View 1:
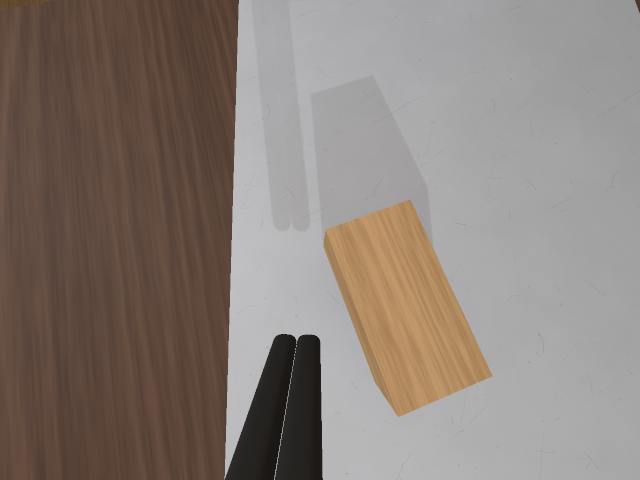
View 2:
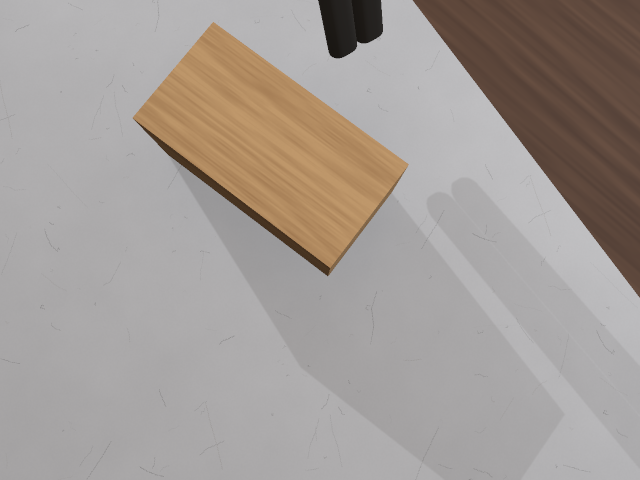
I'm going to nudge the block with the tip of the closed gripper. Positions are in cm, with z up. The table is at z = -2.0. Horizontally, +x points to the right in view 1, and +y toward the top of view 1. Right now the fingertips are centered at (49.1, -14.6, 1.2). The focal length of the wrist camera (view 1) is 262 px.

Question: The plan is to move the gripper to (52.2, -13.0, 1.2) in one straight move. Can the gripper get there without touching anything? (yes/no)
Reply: no

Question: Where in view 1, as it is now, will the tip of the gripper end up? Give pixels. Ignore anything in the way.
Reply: (352, 310)

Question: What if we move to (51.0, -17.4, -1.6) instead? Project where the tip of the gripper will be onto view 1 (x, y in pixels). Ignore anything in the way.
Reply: (328, 379)

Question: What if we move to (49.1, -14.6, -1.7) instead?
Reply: (300, 333)
